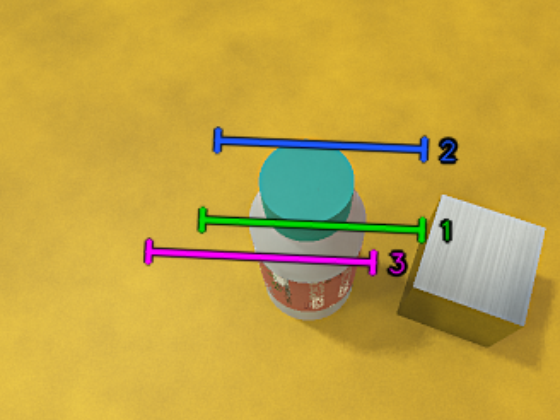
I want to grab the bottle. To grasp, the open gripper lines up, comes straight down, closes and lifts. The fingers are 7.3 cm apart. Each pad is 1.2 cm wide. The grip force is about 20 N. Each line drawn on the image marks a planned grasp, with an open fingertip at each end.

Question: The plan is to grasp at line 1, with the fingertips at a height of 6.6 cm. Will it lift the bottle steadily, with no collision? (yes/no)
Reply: yes
